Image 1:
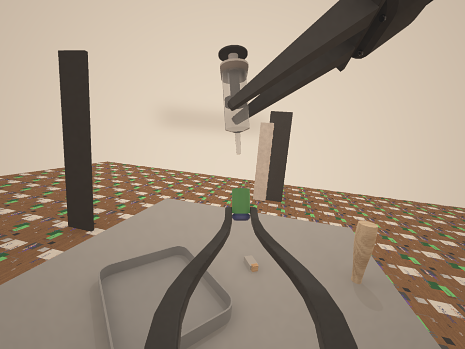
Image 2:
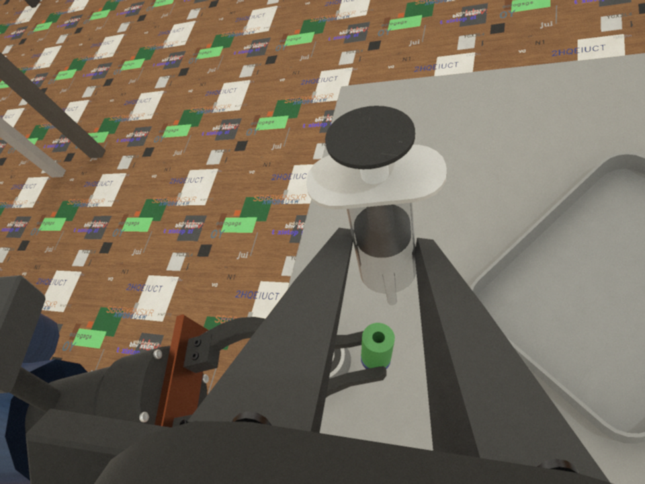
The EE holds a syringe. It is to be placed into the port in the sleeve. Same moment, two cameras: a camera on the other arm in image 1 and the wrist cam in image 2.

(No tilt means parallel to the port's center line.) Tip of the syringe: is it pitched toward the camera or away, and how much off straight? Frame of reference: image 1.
Away, 9°

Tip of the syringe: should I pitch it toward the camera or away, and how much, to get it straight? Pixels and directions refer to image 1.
Toward, 9°

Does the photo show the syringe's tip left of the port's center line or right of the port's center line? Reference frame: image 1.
Left

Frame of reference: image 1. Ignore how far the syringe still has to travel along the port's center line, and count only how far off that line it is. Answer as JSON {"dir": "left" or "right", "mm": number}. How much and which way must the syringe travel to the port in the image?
{"dir": "right", "mm": 1.5}

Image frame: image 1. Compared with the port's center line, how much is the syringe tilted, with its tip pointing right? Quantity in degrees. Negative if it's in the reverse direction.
+3

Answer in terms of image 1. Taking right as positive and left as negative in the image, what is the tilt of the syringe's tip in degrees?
3°

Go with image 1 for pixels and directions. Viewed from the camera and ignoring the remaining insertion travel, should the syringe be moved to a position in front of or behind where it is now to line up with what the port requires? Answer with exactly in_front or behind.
in_front

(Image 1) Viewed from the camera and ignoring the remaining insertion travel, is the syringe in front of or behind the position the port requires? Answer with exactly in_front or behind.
behind
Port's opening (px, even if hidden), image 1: x=240, y=188
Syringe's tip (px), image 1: x=238, y=154
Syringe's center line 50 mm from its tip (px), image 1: x=235, y=93
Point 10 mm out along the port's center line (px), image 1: x=240, y=176
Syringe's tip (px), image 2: x=392, y=301
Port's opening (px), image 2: x=378, y=337
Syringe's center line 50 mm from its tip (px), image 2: x=380, y=215
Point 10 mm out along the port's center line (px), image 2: x=379, y=326
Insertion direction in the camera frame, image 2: [0.02, 0.58, 0.81]
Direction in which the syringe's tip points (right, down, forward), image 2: [0.17, 0.62, 0.76]
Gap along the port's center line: 28.6 mm
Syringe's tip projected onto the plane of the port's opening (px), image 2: x=387, y=334
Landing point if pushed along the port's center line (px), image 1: x=238, y=189
